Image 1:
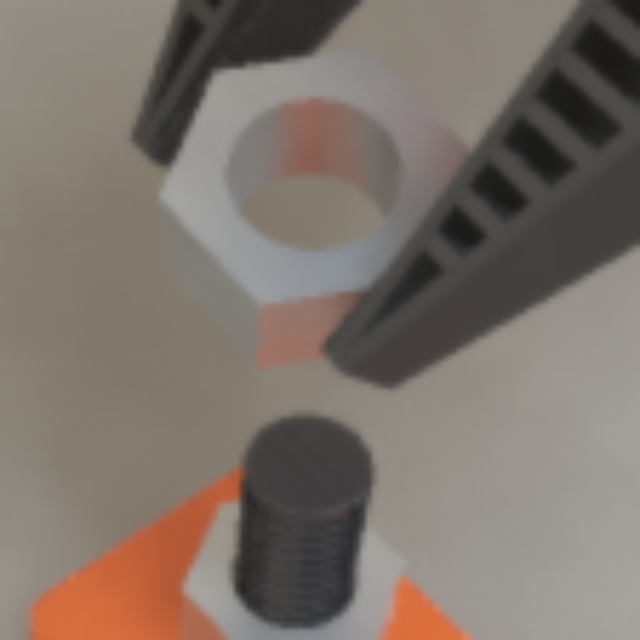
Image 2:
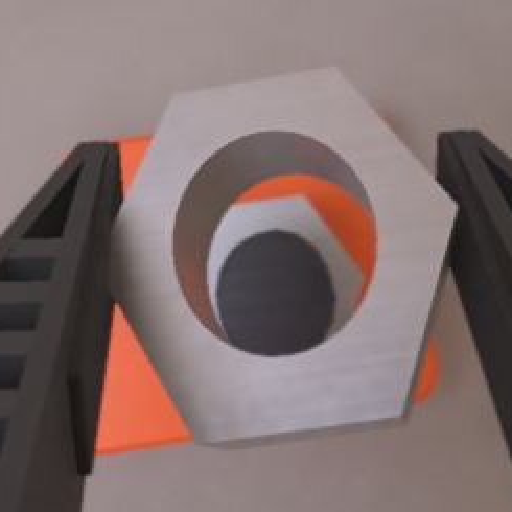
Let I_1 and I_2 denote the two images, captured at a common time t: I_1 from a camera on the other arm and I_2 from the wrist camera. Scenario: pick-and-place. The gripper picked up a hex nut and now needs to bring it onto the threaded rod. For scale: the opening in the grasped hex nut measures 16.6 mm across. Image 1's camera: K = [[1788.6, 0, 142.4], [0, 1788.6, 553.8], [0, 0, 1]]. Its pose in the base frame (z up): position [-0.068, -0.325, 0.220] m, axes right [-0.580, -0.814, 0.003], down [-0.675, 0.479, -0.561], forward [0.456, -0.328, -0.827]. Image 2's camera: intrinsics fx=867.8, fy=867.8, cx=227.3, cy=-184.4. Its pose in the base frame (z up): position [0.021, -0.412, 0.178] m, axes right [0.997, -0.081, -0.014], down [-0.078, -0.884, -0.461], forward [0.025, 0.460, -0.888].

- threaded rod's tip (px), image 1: (309, 462)
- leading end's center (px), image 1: (309, 245)
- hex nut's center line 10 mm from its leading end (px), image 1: (312, 193)
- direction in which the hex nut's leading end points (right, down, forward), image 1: [0.05, 0.34, 0.94]
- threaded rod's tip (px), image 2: (275, 296)
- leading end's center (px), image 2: (295, 268)
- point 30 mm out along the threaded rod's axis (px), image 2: (286, 305)
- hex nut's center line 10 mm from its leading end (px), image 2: (279, 245)
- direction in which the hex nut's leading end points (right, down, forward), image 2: [0.19, 0.60, 0.78]
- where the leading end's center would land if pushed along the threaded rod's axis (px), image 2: (279, 268)
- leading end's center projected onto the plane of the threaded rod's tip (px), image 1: (283, 470)
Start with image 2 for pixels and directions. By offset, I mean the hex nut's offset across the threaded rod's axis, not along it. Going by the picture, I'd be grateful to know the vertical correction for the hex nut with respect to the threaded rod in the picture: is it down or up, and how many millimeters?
Down, 3 mm
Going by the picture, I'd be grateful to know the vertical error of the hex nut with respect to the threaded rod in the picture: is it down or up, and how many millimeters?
Up, 3 mm
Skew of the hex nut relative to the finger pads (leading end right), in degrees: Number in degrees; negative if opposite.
10
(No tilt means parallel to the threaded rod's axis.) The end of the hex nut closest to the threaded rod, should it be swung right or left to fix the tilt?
It should be swung left.
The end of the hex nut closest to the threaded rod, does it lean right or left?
It leans right.
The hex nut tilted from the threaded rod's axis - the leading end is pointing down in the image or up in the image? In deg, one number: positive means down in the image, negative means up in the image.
10
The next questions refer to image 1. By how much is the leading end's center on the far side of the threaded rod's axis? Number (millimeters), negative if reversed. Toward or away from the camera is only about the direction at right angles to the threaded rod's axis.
-2
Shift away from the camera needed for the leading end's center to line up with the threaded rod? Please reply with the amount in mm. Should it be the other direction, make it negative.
2
